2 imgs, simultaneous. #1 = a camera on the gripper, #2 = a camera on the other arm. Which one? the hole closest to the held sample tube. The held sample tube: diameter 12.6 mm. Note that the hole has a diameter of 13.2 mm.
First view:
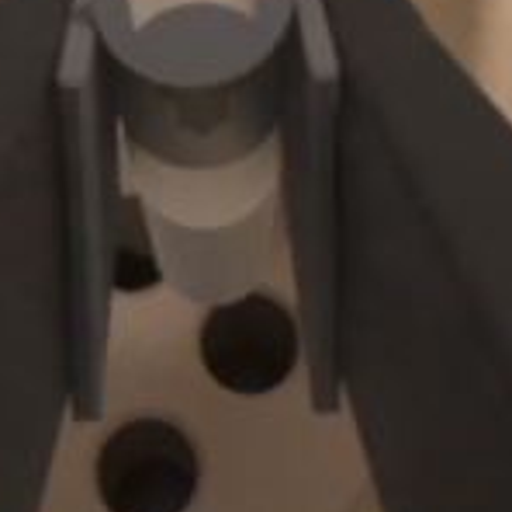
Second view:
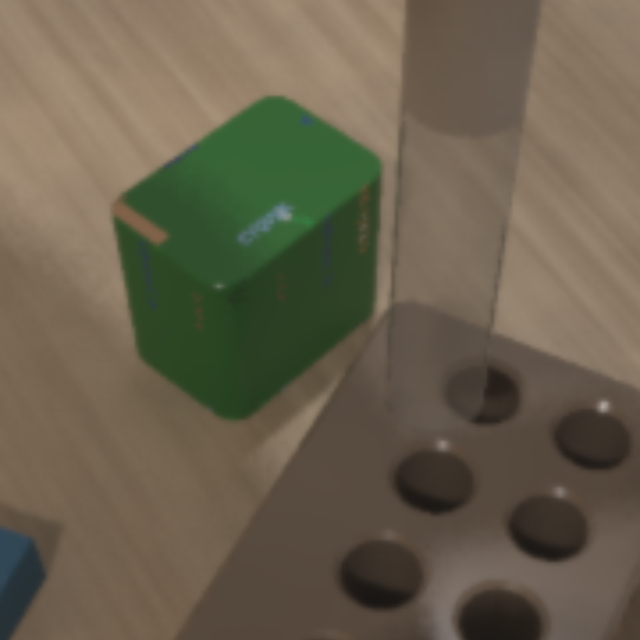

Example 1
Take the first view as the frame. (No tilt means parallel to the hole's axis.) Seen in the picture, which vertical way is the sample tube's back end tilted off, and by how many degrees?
Down, 4°

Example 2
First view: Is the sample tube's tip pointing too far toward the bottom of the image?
No

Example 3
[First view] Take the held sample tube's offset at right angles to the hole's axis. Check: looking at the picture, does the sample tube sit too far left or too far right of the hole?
Too far left

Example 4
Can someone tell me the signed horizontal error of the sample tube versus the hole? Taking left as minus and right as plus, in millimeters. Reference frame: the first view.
-4.7 mm

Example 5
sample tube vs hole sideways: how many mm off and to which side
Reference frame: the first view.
4.7 mm, left

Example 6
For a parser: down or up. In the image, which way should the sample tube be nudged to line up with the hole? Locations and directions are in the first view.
down

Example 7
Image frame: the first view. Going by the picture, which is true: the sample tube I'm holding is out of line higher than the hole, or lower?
higher

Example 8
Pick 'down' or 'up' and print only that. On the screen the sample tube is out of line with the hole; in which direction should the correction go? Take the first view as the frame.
down
